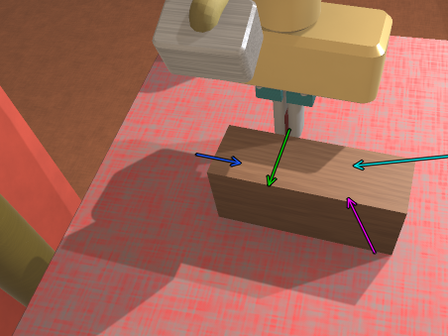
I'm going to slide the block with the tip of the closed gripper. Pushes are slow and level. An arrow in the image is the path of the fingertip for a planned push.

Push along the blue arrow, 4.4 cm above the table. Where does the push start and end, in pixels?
From [196, 154] to [239, 163]

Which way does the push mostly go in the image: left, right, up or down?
right

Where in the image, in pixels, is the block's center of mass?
[310, 190]

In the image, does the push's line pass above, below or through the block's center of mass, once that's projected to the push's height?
Through it

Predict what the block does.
It slides along with almost no turn.
